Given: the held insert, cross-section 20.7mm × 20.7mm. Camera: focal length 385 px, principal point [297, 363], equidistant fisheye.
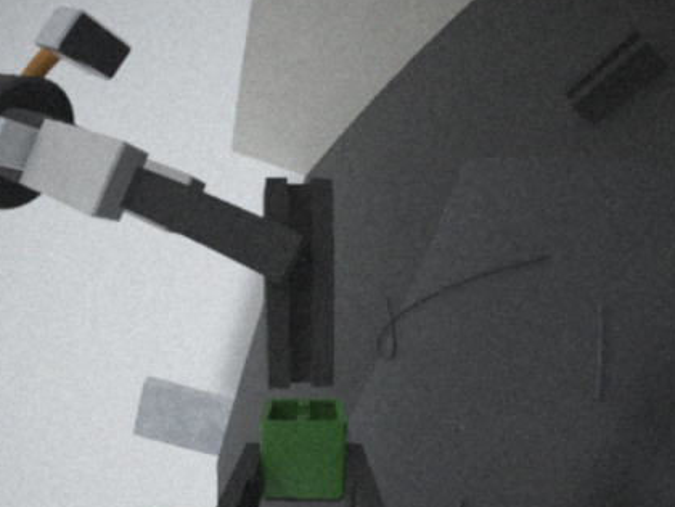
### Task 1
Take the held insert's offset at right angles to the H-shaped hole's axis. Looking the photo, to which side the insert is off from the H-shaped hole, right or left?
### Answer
Left
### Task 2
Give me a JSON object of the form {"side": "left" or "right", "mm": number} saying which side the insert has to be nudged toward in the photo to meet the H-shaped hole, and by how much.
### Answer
{"side": "right", "mm": 2.2}
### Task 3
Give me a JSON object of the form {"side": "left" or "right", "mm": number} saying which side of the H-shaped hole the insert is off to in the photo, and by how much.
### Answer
{"side": "left", "mm": 2.2}
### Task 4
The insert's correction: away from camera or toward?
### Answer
Away from the camera.
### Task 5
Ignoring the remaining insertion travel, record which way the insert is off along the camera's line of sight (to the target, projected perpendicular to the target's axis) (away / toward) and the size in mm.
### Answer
Toward, 4.5 mm
